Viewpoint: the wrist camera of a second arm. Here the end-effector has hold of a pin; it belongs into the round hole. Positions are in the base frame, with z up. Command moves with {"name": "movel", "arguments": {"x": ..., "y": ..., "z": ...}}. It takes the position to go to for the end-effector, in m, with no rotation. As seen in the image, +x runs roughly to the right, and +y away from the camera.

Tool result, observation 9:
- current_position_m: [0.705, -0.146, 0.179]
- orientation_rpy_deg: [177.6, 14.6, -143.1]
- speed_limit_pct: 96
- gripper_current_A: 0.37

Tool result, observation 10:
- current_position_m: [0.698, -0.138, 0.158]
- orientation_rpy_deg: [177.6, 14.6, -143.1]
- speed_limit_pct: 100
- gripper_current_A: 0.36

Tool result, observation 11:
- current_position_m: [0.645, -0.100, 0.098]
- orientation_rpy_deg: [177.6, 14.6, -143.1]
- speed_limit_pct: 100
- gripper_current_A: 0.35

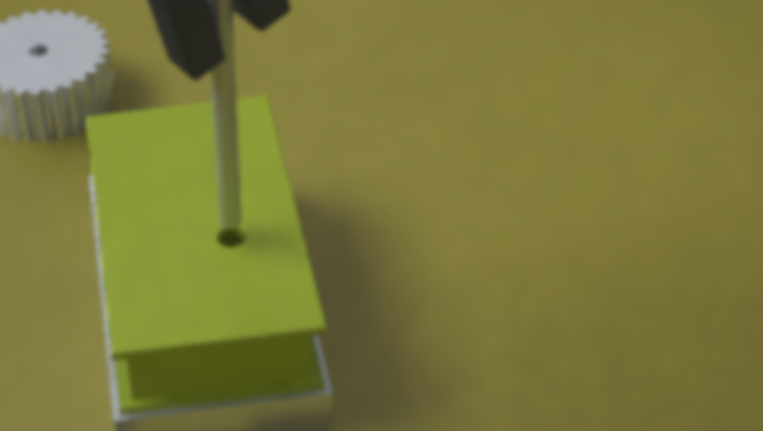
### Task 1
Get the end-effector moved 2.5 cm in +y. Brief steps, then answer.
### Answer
Now at [0.645, -0.100, 0.098]
Move by [0.000, 0.025, 0.000]
x: 0.645 + 0.000 = 0.645
y: -0.100 + 0.025 = -0.075
z: 0.098 + 0.000 = 0.098
Answer: {"name": "movel", "arguments": {"x": 0.645, "y": -0.075, "z": 0.098}}

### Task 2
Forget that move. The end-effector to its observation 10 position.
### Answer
{"name": "movel", "arguments": {"x": 0.698, "y": -0.138, "z": 0.158}}

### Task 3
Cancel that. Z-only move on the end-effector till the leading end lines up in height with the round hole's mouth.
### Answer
{"name": "movel", "arguments": {"x": 0.645, "y": -0.100, "z": 0.093}}
